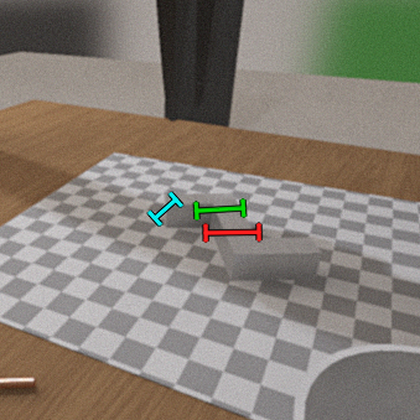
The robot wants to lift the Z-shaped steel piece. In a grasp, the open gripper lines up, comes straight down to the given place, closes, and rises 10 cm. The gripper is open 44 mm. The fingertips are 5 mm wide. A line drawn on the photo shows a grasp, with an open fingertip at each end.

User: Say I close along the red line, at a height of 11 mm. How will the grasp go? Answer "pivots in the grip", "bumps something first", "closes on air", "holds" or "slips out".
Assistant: holds
